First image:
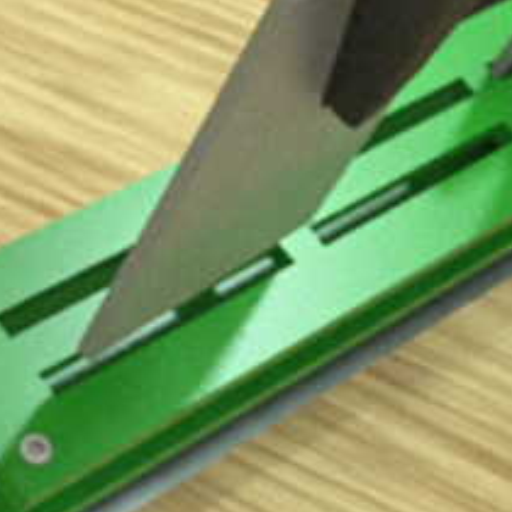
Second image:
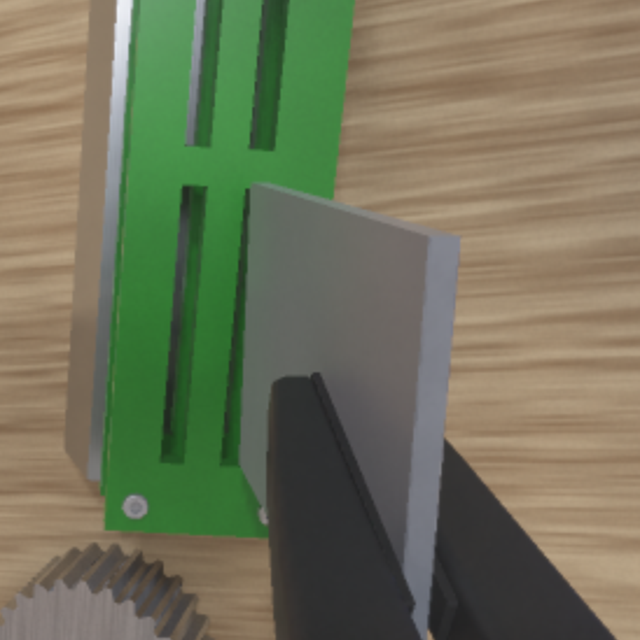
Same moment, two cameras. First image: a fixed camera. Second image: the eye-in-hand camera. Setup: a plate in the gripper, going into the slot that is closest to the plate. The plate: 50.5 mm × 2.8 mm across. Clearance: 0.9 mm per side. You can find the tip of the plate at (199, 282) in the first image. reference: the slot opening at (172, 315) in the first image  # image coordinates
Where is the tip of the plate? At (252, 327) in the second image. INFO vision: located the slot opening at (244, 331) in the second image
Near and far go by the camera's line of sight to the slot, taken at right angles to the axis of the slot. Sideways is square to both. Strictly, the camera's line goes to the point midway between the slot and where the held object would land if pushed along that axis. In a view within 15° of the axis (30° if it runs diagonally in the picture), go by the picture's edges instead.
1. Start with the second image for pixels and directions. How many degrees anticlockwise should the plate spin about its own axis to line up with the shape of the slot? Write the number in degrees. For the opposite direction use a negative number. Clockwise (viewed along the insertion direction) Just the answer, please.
-3
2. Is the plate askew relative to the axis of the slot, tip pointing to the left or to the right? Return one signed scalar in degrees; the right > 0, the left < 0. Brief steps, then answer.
Tip at (252, 327)
50 mm back along its center line: (334, 412)
If it were straight, that would be at (334, 412)
The difference has a component of 0.0 px to the left
At about 8.13 px/mm, that's 0.0 / 8.13 = 0.0 mm
Its tail end leans asin(0.0 / 50) = 0° that way
Answer: 0
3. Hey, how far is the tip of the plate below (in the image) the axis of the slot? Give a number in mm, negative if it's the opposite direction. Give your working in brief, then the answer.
Tip at (252, 327), slot at (244, 331)
Gap along the axis ≈ 7.4 mm
Pushed straight in, it lands at (244, 318)
Its miss has a component of 12.9 px toward the top of the picture
Scale that way ≈ 5.35 px/mm
Offset = 12.9 / 5.35 = 2.4 mm
Answer: -2.4
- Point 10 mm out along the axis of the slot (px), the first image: (194, 280)
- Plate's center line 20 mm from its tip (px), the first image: (246, 206)
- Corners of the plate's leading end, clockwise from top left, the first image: (75, 348), (299, 209), (311, 222), (87, 363)
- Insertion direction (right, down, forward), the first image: [-0.28, 0.59, 0.76]
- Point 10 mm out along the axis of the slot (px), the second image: (255, 344)
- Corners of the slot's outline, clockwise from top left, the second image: (245, 188), (271, 189), (244, 467), (219, 466)
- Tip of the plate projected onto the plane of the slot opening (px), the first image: (183, 308)
